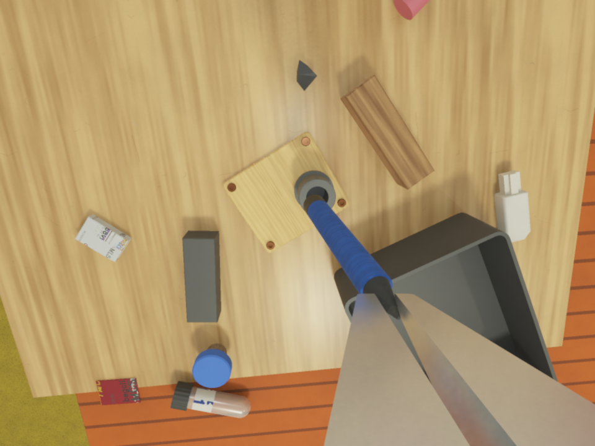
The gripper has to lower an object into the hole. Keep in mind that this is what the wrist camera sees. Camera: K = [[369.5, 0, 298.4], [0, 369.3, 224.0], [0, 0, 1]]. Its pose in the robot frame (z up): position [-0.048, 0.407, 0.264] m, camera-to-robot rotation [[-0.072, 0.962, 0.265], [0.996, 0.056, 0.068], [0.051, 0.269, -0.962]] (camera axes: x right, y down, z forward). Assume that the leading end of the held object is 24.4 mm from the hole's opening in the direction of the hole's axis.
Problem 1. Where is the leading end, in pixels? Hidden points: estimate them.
(313,204)
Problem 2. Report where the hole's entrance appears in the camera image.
(317,197)
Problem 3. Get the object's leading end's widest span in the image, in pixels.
18 px
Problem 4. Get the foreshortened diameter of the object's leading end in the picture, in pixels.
16 px
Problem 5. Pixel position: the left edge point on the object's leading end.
(304,205)
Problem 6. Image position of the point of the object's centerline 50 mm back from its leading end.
(342,242)
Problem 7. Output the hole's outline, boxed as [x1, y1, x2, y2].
[306, 186, 328, 208]
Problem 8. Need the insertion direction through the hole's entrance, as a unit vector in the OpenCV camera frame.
[-0.05, -0.27, 0.96]
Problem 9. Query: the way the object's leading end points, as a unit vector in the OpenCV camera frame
[-0.23, -0.40, 0.89]
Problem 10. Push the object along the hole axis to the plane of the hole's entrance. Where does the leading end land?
(310,196)
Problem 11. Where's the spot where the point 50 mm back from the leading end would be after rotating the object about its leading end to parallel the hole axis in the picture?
(323,228)
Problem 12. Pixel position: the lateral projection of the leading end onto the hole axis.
(321,205)
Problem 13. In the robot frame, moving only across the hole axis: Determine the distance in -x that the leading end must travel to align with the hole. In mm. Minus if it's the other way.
-0.6
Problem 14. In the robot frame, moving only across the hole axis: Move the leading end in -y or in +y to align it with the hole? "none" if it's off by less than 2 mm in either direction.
+y
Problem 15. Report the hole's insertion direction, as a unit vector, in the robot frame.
[0.00, 0.00, -1.00]
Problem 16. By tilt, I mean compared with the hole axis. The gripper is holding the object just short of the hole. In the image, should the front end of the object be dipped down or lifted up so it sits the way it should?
down
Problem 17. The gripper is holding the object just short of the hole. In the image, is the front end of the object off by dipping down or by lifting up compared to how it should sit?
up
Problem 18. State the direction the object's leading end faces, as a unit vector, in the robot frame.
[-0.13, -0.19, -0.97]
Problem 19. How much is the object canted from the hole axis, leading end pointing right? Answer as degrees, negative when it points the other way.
-10
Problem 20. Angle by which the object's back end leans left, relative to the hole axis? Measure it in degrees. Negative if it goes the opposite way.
-10
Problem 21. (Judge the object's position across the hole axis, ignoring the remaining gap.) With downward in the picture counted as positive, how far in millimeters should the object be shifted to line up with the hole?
+1.0 mm
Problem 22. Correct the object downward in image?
Yes
